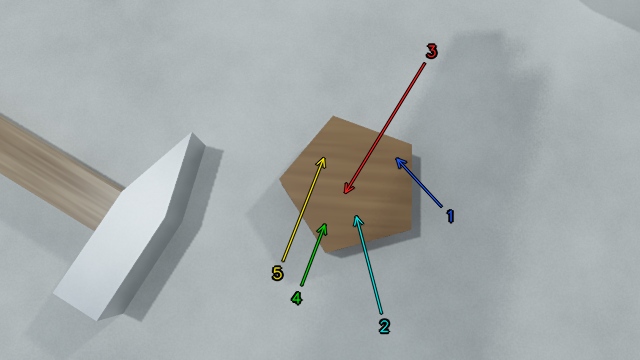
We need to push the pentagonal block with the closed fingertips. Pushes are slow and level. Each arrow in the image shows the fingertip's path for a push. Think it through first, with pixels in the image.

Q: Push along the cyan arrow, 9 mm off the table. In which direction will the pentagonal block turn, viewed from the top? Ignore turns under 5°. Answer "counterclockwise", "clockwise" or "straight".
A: Center of mass: (350, 186)
Path: (381, 313) to (356, 216)
Looking along the push, its line passes 1 mm left of the center of mass.
That leaves almost no lever to turn it.
Answer: straight
